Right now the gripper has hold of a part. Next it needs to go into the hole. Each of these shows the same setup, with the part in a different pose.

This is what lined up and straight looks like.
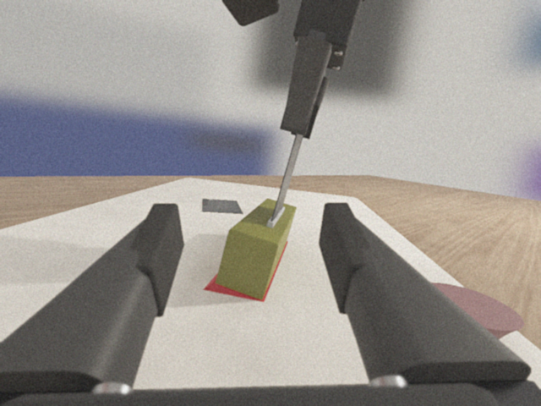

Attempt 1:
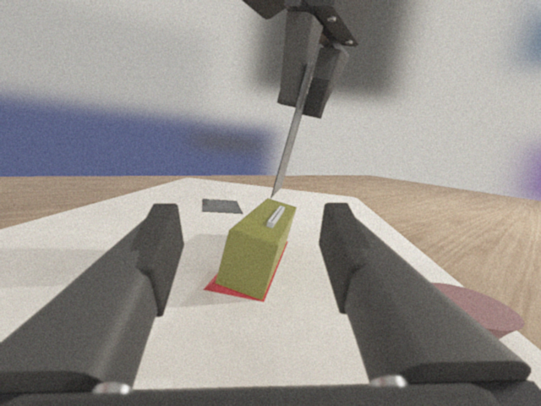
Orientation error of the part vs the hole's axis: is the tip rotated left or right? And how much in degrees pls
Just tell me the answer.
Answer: 0 degrees

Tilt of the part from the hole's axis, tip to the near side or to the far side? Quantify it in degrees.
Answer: 0 degrees

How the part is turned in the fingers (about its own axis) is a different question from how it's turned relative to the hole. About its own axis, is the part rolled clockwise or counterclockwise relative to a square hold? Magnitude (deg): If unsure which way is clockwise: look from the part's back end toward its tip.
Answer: counterclockwise, 23 degrees
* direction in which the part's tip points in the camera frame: [-0.26, 0.94, 0.23]

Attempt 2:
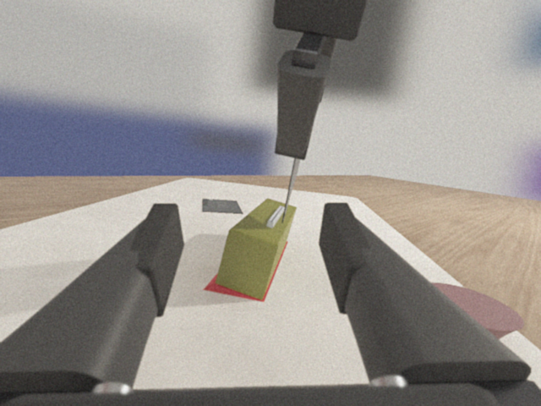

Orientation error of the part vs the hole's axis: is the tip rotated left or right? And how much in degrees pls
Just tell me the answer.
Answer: right, 4 degrees

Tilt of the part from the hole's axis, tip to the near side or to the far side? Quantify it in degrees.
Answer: far side, 35 degrees

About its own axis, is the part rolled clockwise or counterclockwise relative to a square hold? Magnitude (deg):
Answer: 0 degrees
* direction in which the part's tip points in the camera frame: [-0.07, 0.67, 0.74]
